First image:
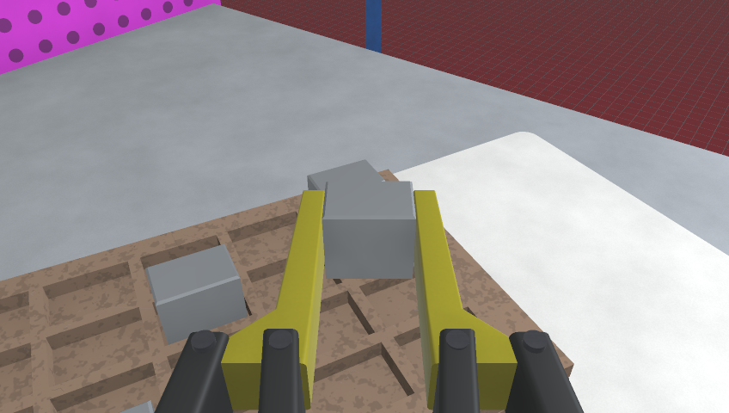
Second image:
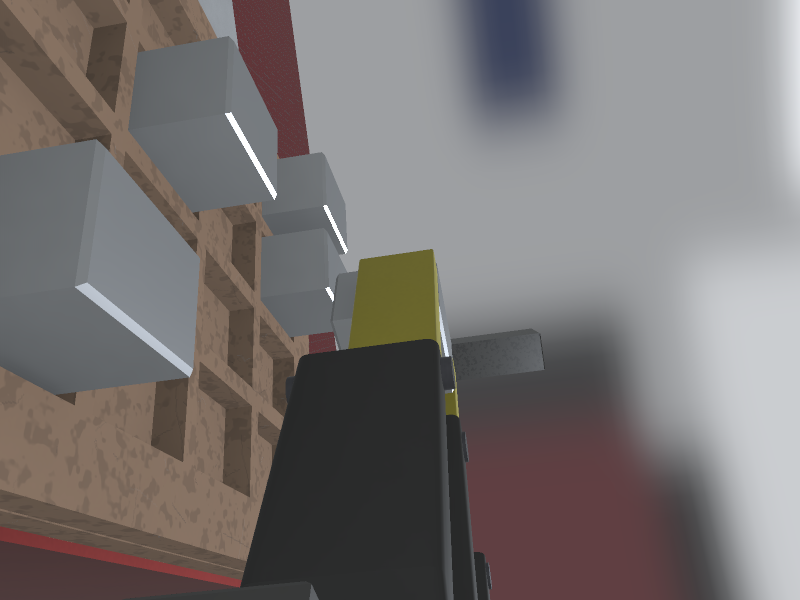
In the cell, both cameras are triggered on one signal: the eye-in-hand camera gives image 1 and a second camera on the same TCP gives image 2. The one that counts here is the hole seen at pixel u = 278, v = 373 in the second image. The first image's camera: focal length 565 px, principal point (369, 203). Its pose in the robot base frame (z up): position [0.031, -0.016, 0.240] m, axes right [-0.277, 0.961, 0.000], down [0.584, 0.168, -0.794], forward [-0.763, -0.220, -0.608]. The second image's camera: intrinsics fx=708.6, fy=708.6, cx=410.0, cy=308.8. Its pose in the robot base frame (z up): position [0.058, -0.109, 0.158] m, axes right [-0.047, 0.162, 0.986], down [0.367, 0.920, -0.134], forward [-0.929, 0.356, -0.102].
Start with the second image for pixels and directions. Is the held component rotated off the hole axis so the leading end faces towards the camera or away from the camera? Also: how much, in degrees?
0 degrees
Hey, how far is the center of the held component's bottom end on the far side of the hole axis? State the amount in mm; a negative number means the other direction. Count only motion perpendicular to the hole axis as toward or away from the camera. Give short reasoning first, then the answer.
The second image: leading end at (345, 339), hole at (278, 373)
The first image: leading end at (369, 259), hole at (409, 292)
Let g be the gap along the axis, d the offset away from the second image's camera, and s the offset downward in the second image
s ≈ -5.7 mm
In the second image it looks 15.4 mm out along the axis: 0.96 g + 0.29 d = 15.4
In the first image it looks -12.1 mm across the axis (right is positive): 0.56 d + 0.83 s = -12.1
Solving: g = 20.0 mm, d = -13.2 mm
Final answer: -13.2
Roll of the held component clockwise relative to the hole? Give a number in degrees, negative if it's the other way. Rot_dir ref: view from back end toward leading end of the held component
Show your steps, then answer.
Across its leading end, its midline runs from (333, 299) to (356, 377)
Matched to the hole, that would run from (332, 318) to (356, 358)
So it's rolled about 27° clockwise
Final answer: 27
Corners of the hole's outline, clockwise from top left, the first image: (358, 286), (428, 260), (460, 298), (386, 327)
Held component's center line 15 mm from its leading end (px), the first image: (369, 219)
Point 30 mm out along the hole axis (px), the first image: (413, 219)
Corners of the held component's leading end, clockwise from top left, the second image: (336, 278), (358, 355), (354, 400), (330, 321)
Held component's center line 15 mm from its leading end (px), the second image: (412, 330)
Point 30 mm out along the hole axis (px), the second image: (399, 357)
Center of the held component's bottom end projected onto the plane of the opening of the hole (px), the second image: (257, 351)
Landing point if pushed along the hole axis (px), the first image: (369, 307)
